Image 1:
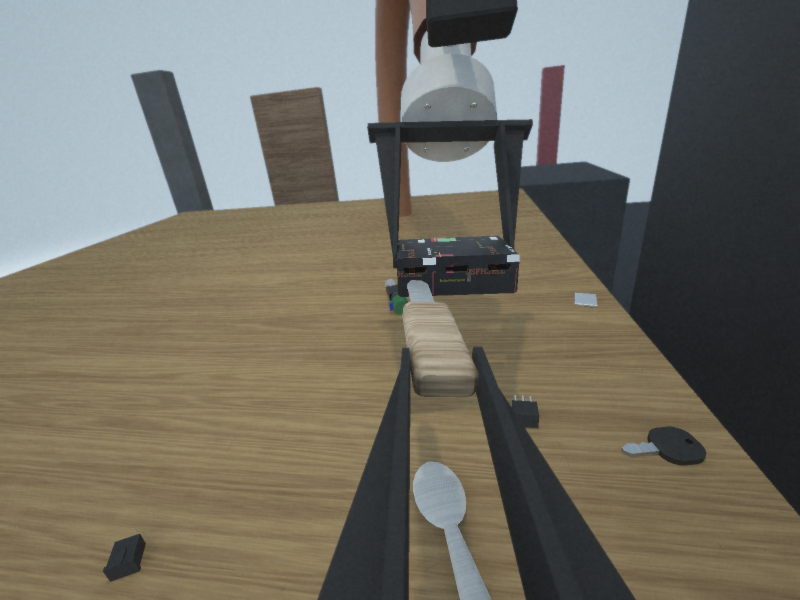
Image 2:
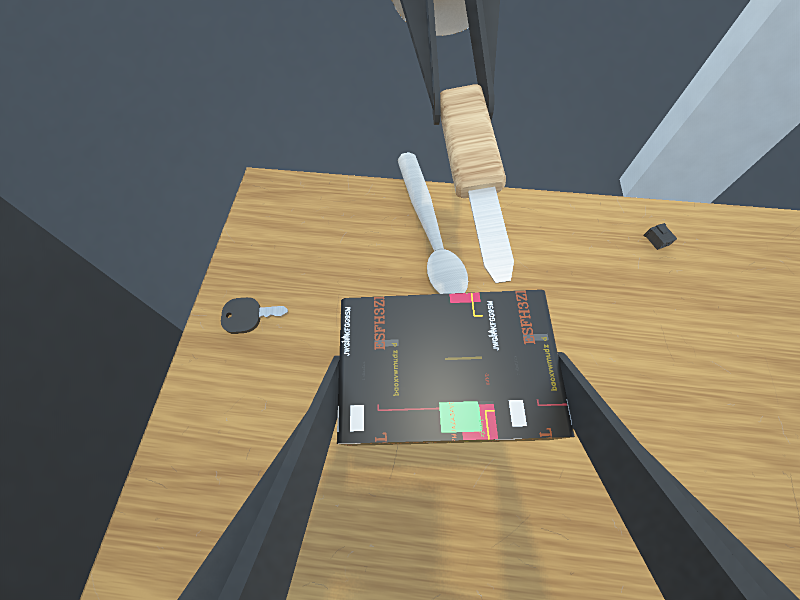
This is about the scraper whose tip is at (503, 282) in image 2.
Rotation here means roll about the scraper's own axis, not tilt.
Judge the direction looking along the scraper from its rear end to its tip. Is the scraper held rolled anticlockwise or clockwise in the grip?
Clockwise

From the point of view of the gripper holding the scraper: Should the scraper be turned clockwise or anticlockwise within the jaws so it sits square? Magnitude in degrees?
Anticlockwise, 5 degrees
